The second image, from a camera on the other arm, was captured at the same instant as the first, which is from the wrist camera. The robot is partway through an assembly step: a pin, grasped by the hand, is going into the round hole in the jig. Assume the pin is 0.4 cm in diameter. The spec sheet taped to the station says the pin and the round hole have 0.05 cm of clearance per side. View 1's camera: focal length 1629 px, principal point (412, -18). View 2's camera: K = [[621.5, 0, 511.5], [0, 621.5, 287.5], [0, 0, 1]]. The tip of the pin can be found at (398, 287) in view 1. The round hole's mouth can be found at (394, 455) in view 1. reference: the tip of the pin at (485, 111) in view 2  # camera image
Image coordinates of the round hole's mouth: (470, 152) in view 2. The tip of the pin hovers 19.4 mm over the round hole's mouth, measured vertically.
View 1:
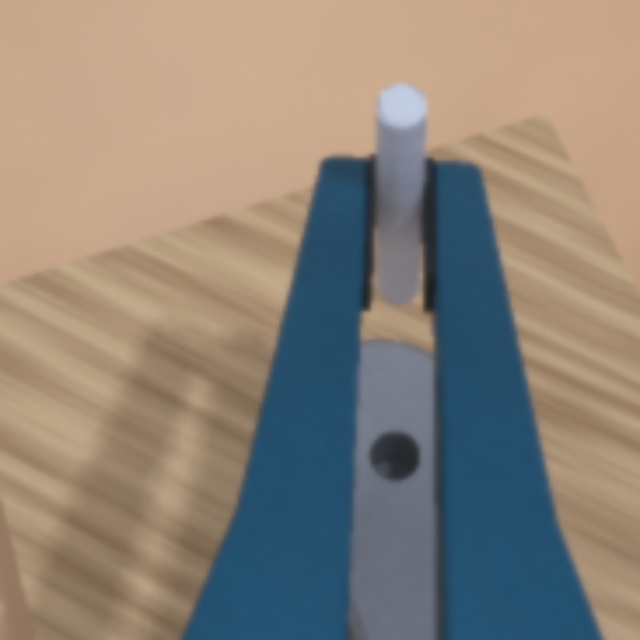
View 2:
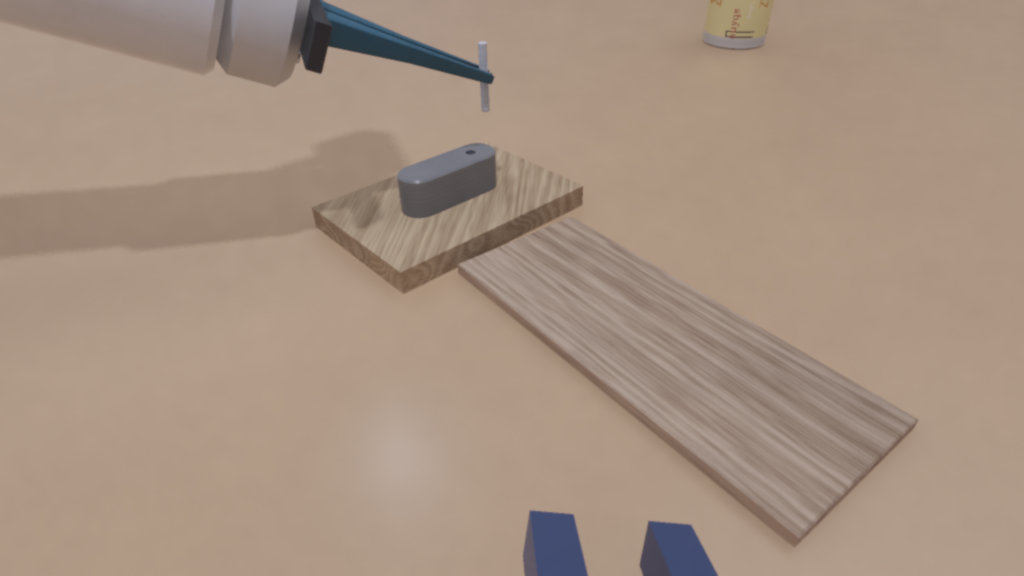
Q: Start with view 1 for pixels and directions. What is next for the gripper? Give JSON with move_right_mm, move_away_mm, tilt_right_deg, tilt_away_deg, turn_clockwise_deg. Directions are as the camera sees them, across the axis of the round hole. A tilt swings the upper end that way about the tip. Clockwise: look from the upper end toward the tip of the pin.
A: {"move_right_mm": 1.5, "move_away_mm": -8.6, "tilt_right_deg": 2, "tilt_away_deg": 0, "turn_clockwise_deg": 0}

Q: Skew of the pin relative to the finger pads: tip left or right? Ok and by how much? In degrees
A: 2° right

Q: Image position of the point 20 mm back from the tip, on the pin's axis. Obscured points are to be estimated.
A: (400, 178)

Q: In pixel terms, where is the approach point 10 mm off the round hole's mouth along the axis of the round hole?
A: (399, 416)

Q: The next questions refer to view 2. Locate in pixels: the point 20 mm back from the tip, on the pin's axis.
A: (483, 68)

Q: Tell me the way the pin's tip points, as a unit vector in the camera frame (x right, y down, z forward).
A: [0.02, 0.83, 0.56]

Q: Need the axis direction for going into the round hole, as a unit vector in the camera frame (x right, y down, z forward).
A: [0.01, 0.80, 0.59]

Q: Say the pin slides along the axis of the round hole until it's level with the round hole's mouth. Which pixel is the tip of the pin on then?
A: (487, 148)

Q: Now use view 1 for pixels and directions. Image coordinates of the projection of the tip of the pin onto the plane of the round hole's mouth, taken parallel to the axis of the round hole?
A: (389, 372)
